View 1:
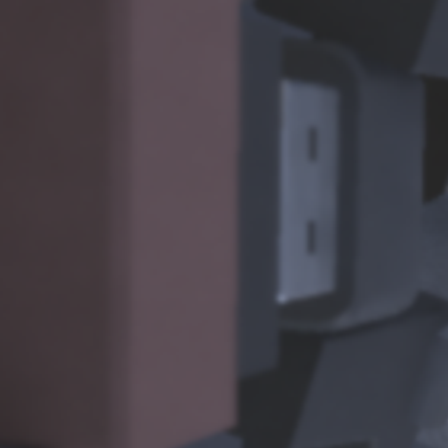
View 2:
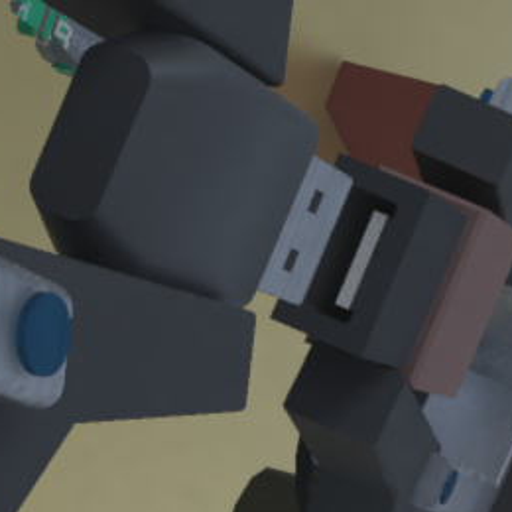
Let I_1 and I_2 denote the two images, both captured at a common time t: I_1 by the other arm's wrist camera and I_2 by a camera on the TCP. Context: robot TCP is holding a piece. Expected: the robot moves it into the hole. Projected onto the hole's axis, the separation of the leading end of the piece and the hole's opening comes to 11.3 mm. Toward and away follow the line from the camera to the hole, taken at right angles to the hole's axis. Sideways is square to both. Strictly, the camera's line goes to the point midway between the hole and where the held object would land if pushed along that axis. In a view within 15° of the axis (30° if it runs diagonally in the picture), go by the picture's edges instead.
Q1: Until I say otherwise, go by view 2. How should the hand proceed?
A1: It's lined up and straight, so slide it straight in.

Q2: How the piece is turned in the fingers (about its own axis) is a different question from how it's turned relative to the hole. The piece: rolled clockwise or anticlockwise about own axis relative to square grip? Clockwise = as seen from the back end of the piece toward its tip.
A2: clockwise
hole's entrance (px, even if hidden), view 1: (181, 188)
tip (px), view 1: (243, 187)
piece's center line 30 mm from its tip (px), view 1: (366, 184)
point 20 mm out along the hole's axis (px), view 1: (283, 184)
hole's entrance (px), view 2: (349, 254)
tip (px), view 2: (304, 233)
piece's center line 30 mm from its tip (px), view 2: (134, 152)
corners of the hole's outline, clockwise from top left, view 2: (351, 184), (399, 204), (348, 325), (300, 305)
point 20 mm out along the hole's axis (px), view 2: (263, 214)
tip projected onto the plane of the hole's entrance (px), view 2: (350, 254)
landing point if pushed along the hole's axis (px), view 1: (182, 190)

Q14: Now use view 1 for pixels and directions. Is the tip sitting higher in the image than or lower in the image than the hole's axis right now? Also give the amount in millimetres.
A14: lower, 0.1 mm
